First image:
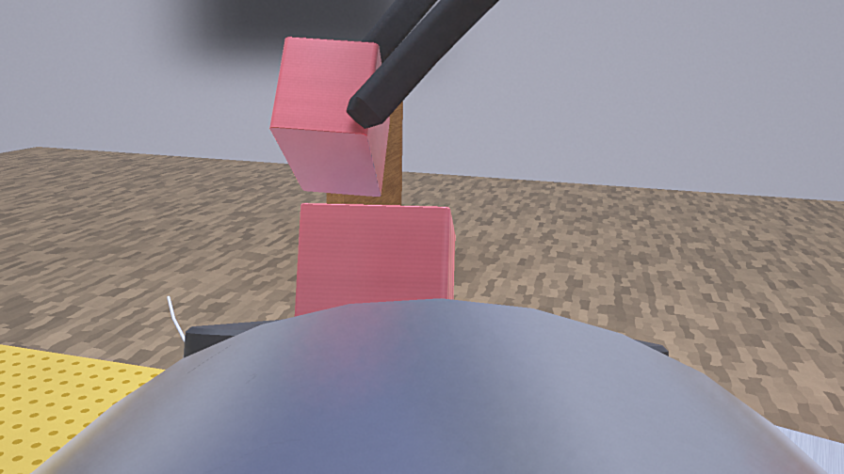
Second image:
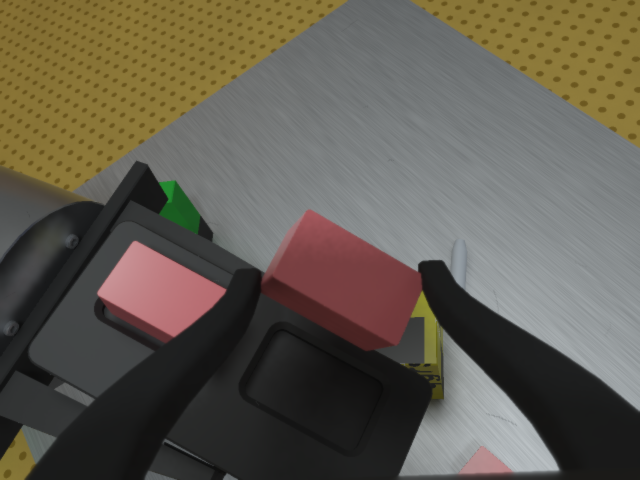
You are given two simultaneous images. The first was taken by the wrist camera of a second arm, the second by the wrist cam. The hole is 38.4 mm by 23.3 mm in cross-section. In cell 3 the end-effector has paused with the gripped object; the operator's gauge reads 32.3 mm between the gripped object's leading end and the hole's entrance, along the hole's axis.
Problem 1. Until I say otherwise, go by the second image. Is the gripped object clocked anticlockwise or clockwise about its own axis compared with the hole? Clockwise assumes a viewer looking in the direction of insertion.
Anticlockwise
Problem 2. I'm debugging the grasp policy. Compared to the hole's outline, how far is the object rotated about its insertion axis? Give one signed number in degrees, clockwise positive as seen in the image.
-2°
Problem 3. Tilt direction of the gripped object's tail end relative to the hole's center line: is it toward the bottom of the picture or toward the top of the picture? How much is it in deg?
7 degrees down
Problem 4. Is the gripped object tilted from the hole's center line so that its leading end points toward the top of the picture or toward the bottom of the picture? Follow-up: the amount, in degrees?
7 degrees up
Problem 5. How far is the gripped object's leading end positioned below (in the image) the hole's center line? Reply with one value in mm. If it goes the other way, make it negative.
-20.8
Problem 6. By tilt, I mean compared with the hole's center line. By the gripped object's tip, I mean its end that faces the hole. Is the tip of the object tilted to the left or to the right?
The tip is tilted to the left.
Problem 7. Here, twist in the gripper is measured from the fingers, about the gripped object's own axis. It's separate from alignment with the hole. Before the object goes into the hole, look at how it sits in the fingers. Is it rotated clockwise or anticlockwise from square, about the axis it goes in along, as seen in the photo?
It's rotated clockwise from square.
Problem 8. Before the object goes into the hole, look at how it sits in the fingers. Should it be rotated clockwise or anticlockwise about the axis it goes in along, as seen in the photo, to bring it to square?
It should be rotated anticlockwise.
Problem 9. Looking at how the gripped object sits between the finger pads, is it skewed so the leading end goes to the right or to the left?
Left
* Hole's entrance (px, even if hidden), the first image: (413, 318)
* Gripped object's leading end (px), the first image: (331, 166)
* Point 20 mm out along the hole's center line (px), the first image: (416, 230)
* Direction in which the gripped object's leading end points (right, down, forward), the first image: [-0.09, 0.95, -0.29]
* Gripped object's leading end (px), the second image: (328, 290)
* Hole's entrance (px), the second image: (315, 387)
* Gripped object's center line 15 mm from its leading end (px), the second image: (345, 280)
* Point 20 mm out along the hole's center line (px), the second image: (324, 376)
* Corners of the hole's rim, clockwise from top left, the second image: (278, 324), (387, 383), (355, 453), (241, 391)
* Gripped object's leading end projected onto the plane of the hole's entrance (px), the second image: (314, 319)
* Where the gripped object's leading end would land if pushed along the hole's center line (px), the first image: (323, 316)
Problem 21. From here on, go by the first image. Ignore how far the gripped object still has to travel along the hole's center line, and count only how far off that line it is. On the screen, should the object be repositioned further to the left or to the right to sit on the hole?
It should be repositioned further to the right.
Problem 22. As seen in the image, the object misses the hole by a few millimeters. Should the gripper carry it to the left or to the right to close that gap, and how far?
To the right, 19.6 mm
